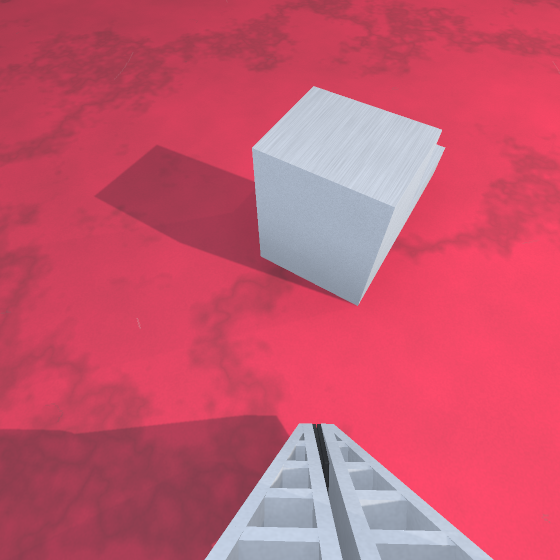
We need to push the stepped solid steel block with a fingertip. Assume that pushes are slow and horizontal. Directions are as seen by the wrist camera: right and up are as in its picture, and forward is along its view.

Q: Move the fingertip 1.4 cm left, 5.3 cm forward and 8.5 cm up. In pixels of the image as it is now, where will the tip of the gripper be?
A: (271, 201)

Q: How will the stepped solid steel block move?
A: It slides, and turns clockwise by about 30° (seen from above).

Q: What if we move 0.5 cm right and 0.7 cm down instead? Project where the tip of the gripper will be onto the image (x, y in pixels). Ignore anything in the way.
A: (331, 474)

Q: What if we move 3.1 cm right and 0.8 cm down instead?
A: (420, 475)

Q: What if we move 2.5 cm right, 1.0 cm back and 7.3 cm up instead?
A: (411, 196)
